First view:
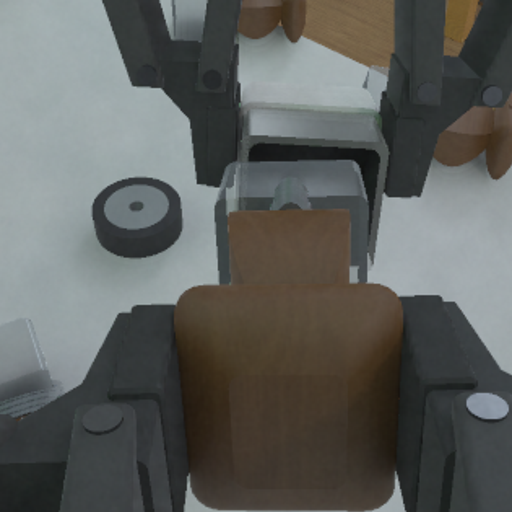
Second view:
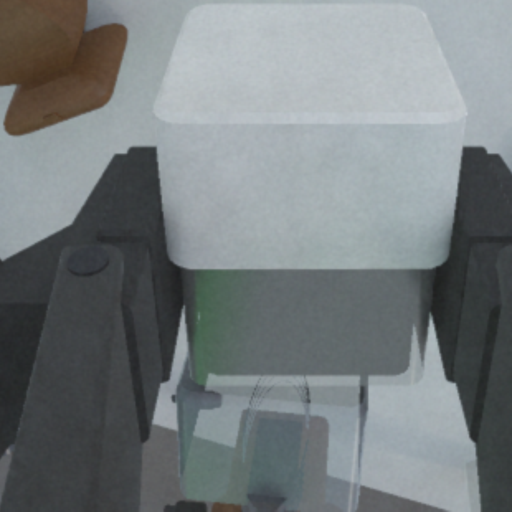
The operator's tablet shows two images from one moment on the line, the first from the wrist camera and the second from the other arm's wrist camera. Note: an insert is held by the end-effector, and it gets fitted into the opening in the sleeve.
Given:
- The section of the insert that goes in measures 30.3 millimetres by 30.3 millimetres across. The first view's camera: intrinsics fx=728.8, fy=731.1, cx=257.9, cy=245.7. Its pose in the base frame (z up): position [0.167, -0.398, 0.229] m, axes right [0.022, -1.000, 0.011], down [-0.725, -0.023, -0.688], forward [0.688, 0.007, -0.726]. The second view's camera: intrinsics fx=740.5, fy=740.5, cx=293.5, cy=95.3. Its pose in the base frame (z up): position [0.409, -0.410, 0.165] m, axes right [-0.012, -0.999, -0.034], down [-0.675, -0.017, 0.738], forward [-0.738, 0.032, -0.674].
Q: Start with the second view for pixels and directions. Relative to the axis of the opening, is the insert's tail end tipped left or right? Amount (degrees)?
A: left, 2.0°
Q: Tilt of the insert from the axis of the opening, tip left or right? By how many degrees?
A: right, 2.0°
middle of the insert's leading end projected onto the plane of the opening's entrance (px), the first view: [292, 208]
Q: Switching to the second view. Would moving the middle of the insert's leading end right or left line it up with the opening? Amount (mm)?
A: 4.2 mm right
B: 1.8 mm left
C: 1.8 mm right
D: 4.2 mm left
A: A
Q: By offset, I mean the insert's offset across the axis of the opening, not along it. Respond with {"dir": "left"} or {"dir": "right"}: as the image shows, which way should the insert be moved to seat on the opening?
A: {"dir": "right"}
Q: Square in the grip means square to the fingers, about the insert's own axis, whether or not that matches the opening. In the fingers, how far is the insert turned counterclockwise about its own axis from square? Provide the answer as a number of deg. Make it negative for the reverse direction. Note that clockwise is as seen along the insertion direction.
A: -0.1
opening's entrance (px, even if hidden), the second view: [305, 301]
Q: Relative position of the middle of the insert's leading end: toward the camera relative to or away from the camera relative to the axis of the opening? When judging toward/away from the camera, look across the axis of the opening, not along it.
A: away
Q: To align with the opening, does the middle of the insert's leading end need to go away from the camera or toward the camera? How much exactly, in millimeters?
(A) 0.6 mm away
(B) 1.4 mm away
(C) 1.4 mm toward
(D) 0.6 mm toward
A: D
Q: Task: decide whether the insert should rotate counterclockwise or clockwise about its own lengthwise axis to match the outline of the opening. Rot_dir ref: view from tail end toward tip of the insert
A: clockwise
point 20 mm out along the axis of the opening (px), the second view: [304, 386]
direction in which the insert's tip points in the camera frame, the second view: [0.03, -0.90, -0.43]
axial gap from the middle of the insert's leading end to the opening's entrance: 7.6 mm
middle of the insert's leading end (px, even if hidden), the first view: [293, 221]
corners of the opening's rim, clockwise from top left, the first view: [248, 142], [381, 149], [365, 267], [243, 260]
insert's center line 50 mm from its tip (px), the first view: [291, 333]
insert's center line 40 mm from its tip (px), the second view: [274, 489]
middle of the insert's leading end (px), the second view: [280, 332]
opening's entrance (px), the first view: [309, 207]
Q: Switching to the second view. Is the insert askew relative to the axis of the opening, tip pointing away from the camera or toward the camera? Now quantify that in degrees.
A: away, 2.0°
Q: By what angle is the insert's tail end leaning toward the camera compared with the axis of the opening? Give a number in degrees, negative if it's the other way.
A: 2.0
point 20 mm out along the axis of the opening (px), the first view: [313, 243]
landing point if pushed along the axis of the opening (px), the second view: [280, 298]
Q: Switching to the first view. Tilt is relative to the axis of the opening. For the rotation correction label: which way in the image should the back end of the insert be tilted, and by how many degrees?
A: Right, 1.7°
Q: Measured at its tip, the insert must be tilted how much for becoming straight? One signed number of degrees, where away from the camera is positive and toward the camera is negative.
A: -2.3°
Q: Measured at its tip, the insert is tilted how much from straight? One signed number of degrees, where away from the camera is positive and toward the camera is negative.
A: +2.3°
